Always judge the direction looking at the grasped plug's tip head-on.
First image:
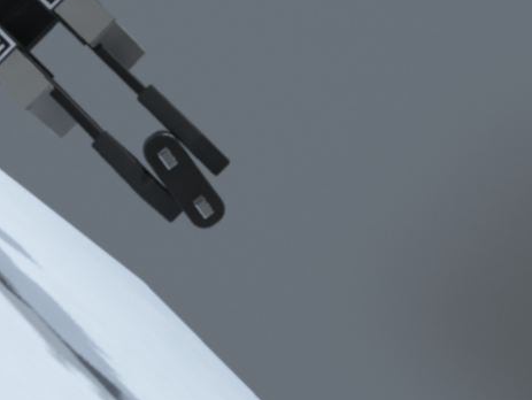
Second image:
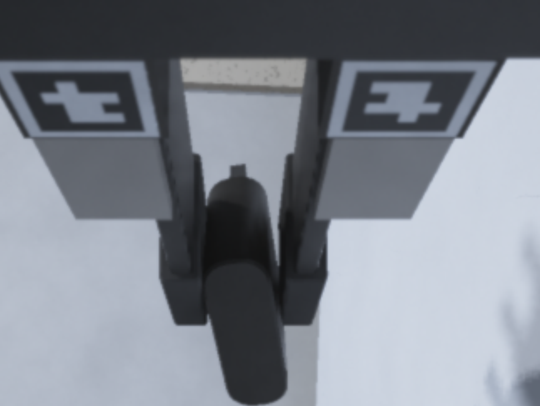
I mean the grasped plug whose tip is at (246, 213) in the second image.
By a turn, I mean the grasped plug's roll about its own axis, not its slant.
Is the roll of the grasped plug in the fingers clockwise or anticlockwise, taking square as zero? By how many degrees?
Clockwise, 9 degrees
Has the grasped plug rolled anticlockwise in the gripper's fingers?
No
